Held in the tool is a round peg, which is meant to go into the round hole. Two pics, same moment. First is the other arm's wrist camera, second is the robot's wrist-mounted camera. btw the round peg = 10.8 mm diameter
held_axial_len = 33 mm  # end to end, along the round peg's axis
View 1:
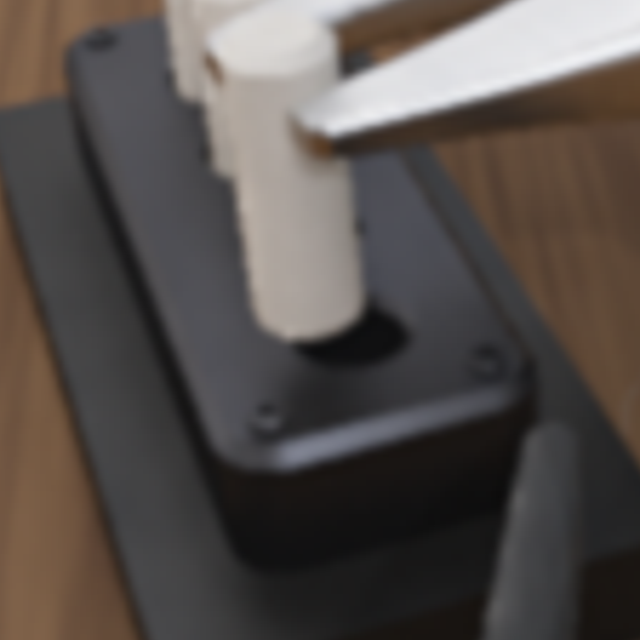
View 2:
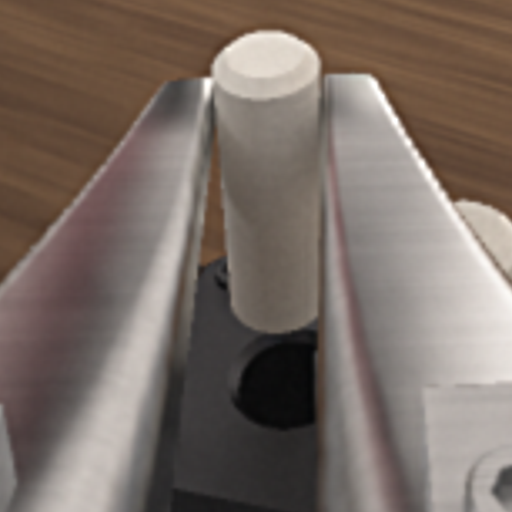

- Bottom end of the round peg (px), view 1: [311, 314]
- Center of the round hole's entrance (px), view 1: [354, 330]
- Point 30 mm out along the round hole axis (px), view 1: [331, 85]
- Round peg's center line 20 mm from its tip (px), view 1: [290, 150]
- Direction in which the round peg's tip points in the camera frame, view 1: [0.01, 0.84, 0.55]
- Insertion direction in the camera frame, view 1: [-0.01, 0.84, 0.55]
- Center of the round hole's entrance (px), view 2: [288, 376]
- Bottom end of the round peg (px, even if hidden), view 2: [280, 304]
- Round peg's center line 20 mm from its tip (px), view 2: [271, 159]
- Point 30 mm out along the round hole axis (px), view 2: [272, 157]
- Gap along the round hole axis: 5 mm
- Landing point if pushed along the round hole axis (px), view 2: [282, 337]
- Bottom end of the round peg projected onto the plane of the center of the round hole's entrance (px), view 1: [315, 353]

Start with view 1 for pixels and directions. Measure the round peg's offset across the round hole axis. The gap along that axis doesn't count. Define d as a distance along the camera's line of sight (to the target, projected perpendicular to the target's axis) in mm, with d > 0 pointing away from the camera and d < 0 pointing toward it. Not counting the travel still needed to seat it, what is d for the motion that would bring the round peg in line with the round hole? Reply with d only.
3

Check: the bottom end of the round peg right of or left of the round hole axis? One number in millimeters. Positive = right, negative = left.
-4
